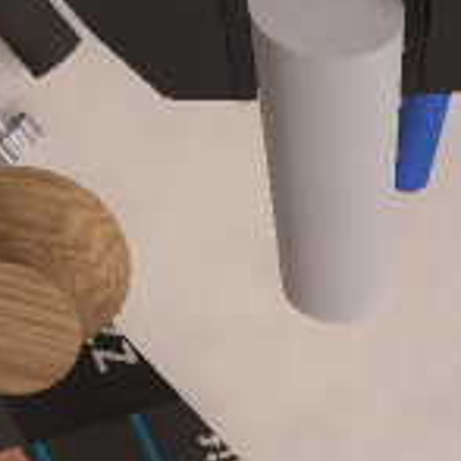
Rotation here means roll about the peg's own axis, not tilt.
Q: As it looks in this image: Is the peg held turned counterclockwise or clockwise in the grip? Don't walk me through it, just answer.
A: clockwise
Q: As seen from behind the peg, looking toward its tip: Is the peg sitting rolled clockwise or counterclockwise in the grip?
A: clockwise
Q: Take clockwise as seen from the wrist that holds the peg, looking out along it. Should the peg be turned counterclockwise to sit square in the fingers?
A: yes
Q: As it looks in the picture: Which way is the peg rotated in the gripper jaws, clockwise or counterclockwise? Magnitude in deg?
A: clockwise, 14°
